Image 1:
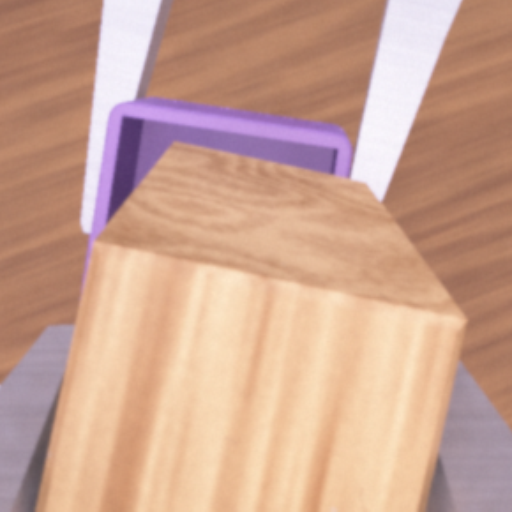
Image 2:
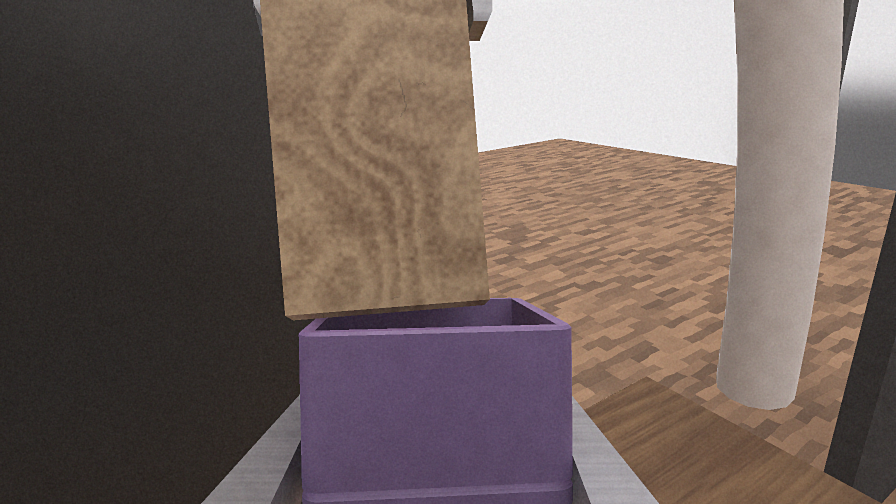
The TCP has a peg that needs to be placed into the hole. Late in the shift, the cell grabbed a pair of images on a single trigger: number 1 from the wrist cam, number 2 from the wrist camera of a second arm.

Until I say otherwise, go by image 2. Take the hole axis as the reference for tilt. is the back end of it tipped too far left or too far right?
left
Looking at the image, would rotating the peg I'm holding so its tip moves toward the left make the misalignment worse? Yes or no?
No
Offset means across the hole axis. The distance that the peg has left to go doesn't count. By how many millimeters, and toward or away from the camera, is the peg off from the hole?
1 mm away from the camera.
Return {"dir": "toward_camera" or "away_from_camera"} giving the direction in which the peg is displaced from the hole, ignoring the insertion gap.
{"dir": "away_from_camera"}
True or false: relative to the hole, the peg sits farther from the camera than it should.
True
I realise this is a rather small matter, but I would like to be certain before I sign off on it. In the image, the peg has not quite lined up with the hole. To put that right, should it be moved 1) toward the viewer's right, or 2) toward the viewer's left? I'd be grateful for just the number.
1
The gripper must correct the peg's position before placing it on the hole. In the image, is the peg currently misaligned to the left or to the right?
To the left
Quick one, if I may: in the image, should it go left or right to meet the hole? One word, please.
right
